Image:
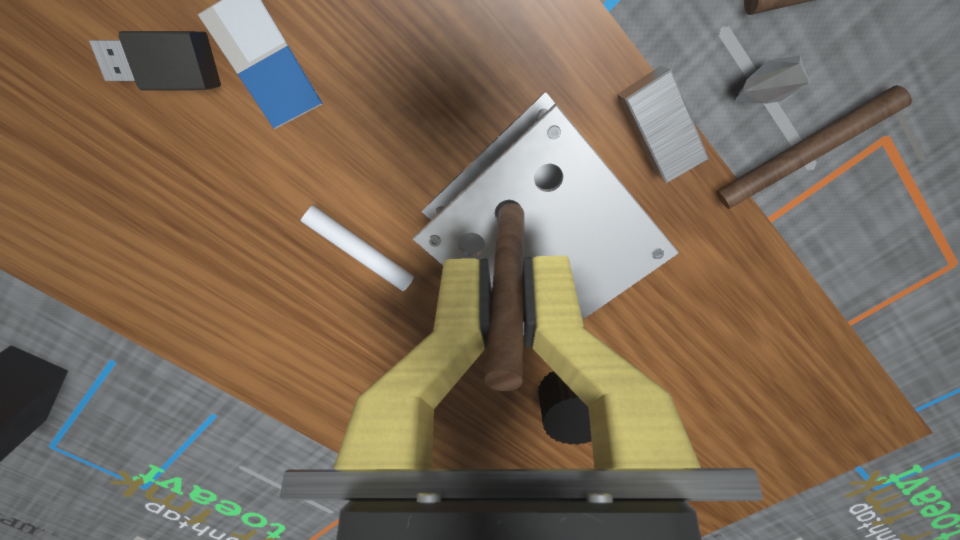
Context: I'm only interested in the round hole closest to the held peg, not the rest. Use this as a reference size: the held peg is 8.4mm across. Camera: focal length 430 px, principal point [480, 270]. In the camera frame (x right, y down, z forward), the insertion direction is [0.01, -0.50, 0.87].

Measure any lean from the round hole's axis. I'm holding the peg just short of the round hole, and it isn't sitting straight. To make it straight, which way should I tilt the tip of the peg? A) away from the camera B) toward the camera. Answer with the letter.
A
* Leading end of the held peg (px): [511, 213]
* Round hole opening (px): [508, 212]
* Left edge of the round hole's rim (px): [494, 214]
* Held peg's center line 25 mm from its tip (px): [508, 266]
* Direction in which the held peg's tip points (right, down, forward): [0.08, -0.69, 0.72]
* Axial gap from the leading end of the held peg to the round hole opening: 3.1 mm
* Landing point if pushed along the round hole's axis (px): [511, 210]
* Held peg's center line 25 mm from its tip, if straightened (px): [516, 249]
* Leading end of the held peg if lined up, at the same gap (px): [509, 216]
